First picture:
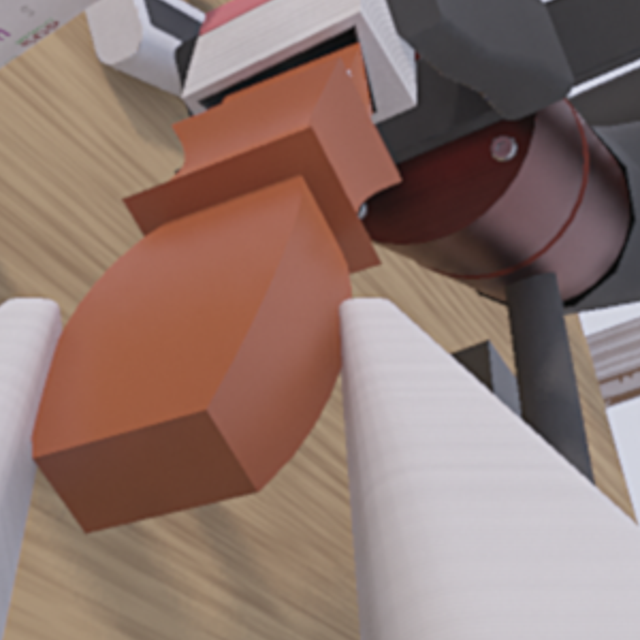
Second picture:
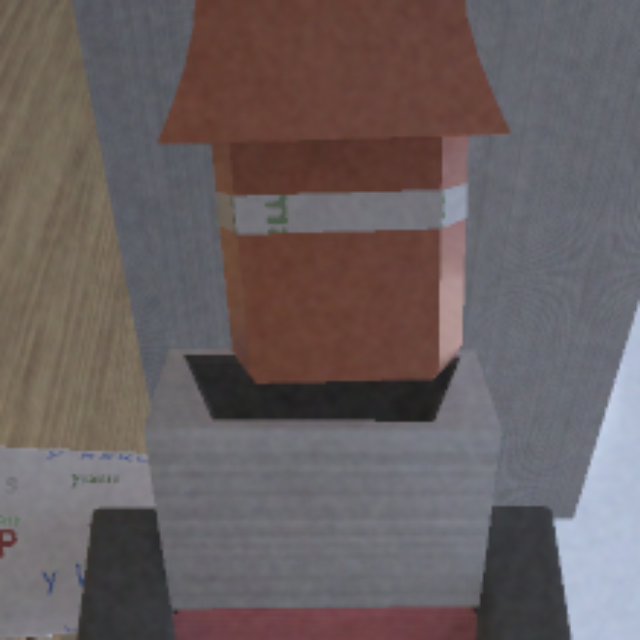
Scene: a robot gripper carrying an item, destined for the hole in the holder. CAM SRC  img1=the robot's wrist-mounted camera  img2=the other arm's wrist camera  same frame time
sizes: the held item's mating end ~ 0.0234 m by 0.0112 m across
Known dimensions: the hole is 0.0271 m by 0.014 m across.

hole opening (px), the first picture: [298, 101]
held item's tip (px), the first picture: [308, 99]
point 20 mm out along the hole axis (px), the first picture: [289, 174]
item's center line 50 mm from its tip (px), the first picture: [233, 269]
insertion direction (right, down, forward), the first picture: [0.09, -0.59, 0.80]
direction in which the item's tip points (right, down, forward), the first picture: [0.21, -0.47, 0.86]
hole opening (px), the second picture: [323, 386]
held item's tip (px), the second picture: [346, 368]
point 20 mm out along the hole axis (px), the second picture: [320, 150]
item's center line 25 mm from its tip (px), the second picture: [334, 51]
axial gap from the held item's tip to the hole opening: 2 mm
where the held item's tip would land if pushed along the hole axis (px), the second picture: [345, 384]
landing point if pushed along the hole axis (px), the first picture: [308, 94]
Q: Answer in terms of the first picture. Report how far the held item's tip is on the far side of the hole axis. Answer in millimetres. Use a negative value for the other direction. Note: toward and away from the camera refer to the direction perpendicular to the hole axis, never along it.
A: -2
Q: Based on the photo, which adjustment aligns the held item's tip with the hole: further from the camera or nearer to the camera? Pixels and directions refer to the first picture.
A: further
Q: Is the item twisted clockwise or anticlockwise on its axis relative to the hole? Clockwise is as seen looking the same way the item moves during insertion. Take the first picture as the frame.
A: clockwise
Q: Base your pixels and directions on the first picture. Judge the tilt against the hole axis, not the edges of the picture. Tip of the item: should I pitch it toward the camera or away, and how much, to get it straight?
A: Toward, 7°
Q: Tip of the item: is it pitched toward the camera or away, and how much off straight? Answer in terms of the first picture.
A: Away, 7°
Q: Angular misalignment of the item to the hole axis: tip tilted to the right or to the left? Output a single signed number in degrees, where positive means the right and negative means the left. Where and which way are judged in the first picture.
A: 8
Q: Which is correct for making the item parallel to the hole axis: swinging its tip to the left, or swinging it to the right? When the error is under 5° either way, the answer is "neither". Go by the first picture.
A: left
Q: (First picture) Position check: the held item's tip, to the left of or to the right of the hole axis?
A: right
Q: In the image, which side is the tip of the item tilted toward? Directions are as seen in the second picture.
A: Right
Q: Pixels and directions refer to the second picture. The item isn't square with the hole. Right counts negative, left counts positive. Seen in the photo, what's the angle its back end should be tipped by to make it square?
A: -2°
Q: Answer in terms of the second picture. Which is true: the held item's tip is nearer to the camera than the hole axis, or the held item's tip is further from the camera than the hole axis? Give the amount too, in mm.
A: 0 mm
